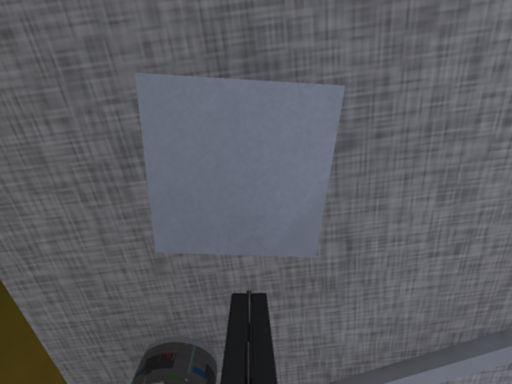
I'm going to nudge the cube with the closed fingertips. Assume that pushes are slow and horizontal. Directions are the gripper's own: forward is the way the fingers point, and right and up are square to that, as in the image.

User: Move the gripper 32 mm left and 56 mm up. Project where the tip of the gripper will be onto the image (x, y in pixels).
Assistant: (164, 194)

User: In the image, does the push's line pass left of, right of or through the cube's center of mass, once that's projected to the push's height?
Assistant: Left of it

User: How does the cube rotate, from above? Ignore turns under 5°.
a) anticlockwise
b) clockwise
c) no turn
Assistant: b

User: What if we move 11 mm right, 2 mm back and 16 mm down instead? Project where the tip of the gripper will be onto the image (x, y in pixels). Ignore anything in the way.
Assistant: (270, 330)

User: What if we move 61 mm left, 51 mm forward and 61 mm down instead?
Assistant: (167, 312)

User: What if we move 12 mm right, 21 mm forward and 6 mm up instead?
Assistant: (272, 265)

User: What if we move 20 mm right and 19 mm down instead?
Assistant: (288, 332)

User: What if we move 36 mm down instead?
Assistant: (248, 356)

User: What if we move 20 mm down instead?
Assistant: (249, 334)

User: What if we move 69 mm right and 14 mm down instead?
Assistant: (387, 324)
